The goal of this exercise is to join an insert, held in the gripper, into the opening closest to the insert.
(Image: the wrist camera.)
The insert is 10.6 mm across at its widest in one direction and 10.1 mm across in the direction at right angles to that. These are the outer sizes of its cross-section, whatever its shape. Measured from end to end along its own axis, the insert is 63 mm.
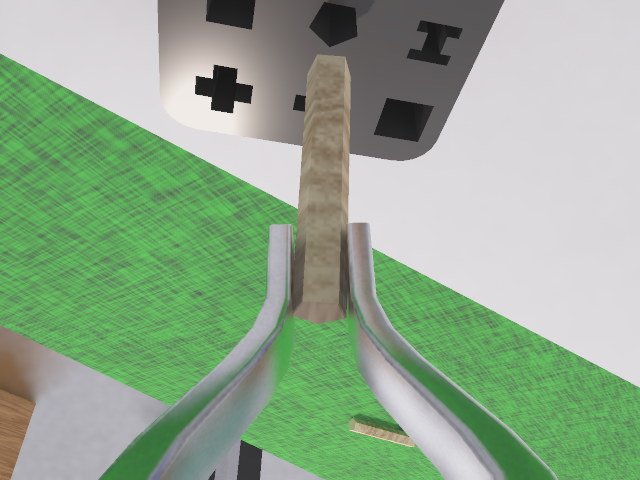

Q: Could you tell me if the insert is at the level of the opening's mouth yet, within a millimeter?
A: No
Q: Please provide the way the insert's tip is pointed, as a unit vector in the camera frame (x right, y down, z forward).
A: [0.04, -0.86, 0.51]
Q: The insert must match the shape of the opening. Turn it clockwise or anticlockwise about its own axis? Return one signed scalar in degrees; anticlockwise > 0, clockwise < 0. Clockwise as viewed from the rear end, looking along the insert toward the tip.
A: -7
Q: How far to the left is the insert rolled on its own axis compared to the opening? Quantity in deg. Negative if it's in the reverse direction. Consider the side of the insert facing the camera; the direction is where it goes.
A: 7
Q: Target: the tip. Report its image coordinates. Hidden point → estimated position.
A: (329, 69)
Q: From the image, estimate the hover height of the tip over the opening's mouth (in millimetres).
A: 11 mm
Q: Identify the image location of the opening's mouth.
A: (335, 24)
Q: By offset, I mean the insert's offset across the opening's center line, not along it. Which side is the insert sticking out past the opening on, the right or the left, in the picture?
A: left
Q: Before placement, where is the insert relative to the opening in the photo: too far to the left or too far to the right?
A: It's too far to the left.
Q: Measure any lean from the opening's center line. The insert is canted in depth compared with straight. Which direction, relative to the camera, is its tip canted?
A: Toward the camera
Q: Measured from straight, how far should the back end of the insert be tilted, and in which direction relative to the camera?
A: 7°, toward the camera
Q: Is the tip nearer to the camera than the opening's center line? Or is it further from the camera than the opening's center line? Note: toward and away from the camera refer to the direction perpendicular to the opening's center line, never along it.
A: Further
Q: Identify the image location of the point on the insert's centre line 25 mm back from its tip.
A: (326, 150)
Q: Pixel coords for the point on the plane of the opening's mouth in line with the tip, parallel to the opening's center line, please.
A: (330, 42)
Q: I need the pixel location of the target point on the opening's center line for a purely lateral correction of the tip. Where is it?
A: (334, 51)
